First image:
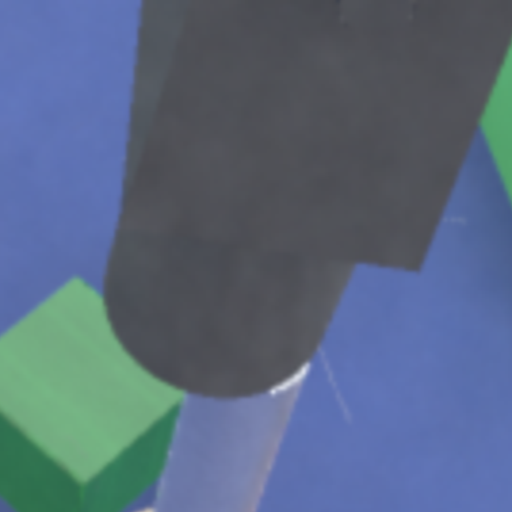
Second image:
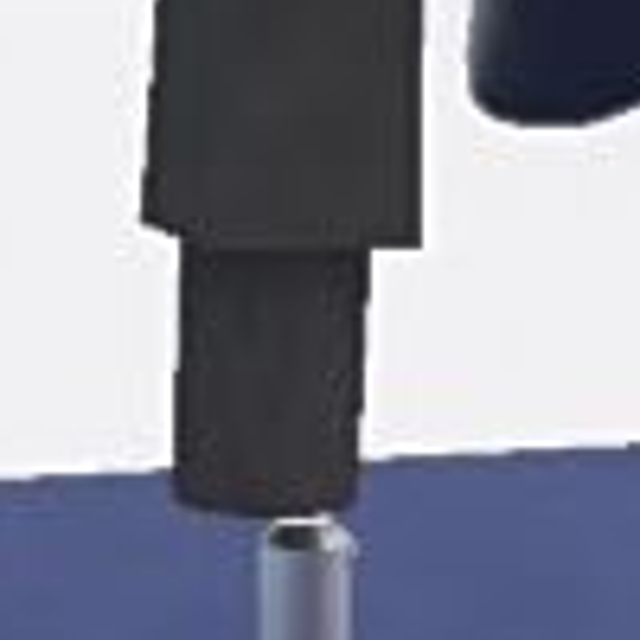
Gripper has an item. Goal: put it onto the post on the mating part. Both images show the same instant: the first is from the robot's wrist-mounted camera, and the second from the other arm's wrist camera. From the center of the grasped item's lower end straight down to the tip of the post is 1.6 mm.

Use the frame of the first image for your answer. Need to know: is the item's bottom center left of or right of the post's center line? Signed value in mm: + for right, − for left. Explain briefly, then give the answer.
Bottom at [215, 300], post at [260, 330]
Gap along the axis ≈ 1.6 mm
Pushed straight on, it lands at [212, 314]
Its miss has a component of 51.4 px left
Scale that way ≈ 15.36 px/mm
Offset = 51.4 / 15.36 = 3.3 mm
So: -3.3
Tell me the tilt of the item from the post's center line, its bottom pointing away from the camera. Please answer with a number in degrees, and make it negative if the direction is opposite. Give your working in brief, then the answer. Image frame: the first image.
If it were straight, the item would be seen about 33° from end-on
It's seen about 32° from end-on
Its top leans 33 - 32 = 1° closer to the camera, so its bottom points farther from the camera
So: 1
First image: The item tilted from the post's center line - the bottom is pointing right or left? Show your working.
Bottom at [215, 300]
20 mm back along its center line: [278, 122]
If it were straight, that would be at [267, 114]
The difference has a component of 13.2 px right
At about 17.78 px/mm, that's 13.2 / 17.78 = 0.7 mm
Its top leans asin(0.7 / 20) = 2° that way, so its bottom points left
So: Left
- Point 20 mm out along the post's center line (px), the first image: [317, 150]
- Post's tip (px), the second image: [306, 519]
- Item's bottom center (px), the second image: [263, 499]
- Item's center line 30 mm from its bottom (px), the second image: [281, 98]
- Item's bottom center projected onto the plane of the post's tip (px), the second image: [263, 520]
